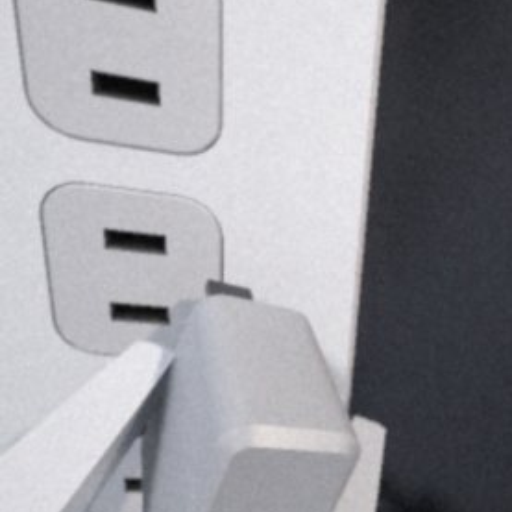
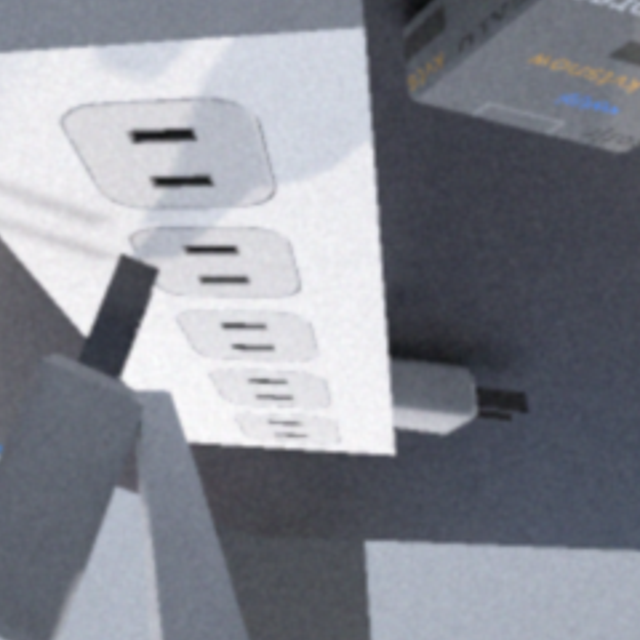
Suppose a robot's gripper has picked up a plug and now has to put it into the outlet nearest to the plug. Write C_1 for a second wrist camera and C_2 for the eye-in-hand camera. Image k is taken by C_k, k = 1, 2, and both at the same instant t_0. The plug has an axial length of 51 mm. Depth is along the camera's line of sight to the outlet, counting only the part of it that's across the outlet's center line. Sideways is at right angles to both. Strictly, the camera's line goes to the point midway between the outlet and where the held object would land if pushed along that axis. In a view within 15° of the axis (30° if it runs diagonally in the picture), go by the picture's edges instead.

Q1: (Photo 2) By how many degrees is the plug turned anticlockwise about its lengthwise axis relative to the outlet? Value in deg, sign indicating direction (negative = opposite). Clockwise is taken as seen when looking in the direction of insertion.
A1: -17.2
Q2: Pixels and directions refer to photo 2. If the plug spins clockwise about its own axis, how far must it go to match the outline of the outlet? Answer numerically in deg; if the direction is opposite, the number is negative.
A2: -17.2
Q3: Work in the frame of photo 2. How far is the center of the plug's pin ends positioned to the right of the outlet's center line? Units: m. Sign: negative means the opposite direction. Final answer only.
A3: -0.0122
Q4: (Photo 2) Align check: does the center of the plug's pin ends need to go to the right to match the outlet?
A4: yes
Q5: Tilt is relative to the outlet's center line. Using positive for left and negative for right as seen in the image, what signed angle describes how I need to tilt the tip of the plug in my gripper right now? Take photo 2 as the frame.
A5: 17.0°
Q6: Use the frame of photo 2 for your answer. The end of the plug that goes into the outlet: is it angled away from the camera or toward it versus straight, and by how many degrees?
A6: Toward the camera, 2.9°
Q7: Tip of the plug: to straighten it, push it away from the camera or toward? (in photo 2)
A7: Away
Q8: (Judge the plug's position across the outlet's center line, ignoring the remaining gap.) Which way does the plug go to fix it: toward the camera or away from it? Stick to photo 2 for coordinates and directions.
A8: Away from the camera, 2.2 mm.
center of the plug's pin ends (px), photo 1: (214, 319)
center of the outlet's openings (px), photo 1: (138, 278)
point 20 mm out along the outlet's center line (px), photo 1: (85, 339)
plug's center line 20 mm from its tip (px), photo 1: (228, 386)
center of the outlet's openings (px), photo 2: (217, 265)
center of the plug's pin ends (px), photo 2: (138, 272)
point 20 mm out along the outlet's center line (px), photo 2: (214, 397)
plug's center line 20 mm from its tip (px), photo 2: (89, 398)
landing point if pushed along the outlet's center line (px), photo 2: (139, 253)
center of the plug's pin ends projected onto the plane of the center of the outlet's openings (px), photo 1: (219, 311)
